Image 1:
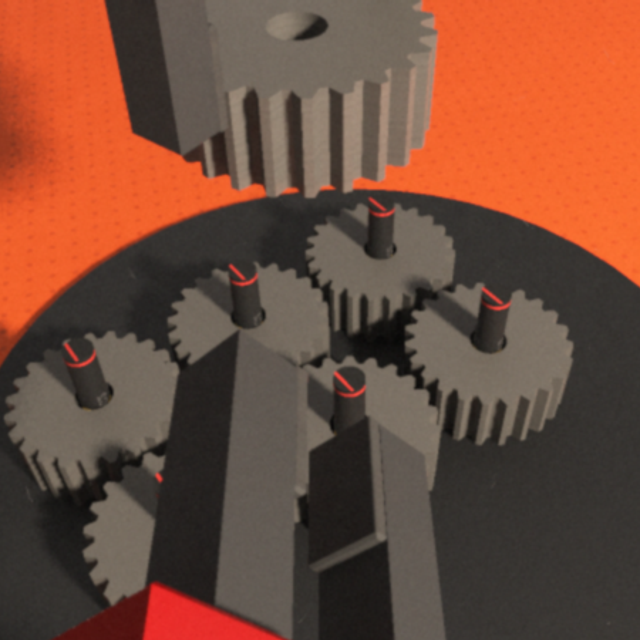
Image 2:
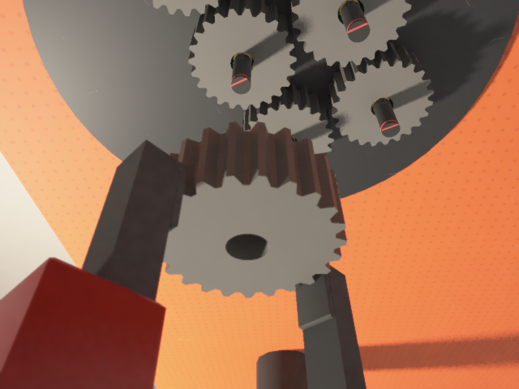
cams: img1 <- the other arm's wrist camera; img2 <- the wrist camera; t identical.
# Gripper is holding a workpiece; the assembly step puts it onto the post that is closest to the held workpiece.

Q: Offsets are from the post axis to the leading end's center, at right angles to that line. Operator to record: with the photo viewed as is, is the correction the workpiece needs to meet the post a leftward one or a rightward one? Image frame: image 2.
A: Leftward
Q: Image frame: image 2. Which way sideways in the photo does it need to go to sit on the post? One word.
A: left
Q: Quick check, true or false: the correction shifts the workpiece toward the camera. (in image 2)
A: False
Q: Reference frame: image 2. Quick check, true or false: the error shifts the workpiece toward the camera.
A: True
